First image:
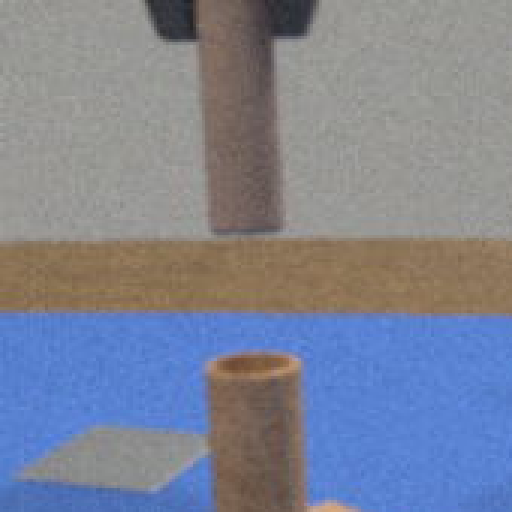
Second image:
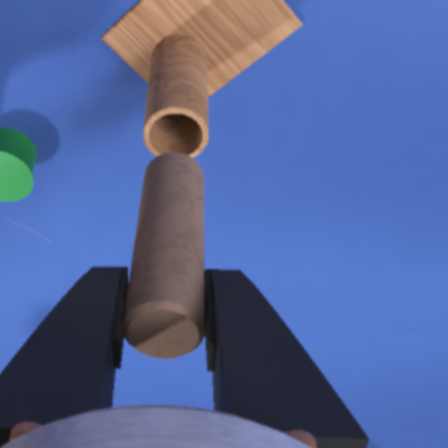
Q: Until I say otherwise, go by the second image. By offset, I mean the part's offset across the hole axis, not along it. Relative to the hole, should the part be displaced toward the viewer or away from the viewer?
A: Away from the viewer
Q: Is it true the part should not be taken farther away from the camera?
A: No
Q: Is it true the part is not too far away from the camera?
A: Yes
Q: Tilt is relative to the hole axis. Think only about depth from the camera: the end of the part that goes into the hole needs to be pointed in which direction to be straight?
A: Toward the camera
